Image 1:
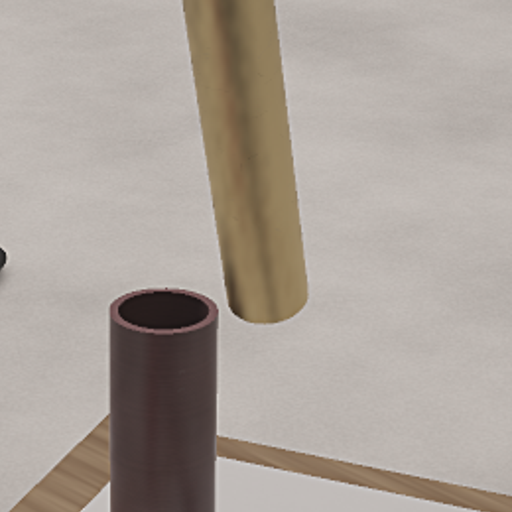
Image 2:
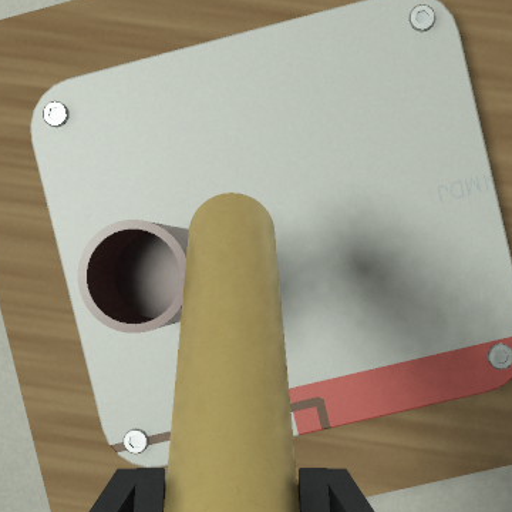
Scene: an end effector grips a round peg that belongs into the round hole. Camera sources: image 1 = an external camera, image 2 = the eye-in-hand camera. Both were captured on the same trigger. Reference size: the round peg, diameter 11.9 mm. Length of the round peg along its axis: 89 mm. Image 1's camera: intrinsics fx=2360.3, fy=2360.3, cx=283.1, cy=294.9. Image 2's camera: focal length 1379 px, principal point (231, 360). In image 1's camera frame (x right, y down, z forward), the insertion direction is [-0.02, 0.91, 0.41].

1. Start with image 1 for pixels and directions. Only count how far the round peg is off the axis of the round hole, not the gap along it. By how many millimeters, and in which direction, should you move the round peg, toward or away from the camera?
3.9 mm away from the camera

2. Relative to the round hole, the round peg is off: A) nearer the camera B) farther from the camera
A

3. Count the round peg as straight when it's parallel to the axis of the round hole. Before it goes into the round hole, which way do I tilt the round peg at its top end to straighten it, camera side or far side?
Far side

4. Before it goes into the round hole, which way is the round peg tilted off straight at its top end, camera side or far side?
Camera side
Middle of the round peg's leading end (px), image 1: (267, 295)
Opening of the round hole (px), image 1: (163, 310)
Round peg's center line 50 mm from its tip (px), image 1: (230, 19)
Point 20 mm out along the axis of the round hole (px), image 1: (164, 183)
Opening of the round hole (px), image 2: (133, 276)
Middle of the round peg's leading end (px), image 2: (231, 234)
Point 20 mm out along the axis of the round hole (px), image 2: (105, 278)
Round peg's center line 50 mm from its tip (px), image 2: (231, 388)
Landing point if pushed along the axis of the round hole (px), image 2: (234, 235)
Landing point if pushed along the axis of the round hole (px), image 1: (267, 322)

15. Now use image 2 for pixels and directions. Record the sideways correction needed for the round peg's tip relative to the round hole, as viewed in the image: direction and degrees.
Right, 5.5°

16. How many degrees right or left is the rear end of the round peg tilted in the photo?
5.5° right.
